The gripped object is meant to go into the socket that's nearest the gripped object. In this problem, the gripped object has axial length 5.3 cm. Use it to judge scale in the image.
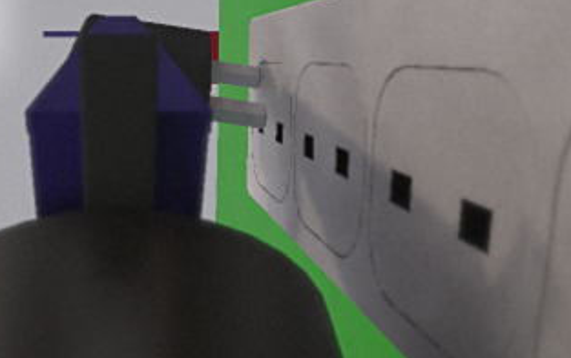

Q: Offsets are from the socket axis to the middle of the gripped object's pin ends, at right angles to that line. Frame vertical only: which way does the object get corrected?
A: Toward the bottom
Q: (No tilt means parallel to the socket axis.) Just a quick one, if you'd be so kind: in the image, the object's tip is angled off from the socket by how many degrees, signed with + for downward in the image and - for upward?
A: +9.0°
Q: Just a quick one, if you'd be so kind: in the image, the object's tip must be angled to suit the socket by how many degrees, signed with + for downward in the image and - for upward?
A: -9.0°
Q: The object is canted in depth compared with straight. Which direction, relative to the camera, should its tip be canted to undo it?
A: Away from the camera
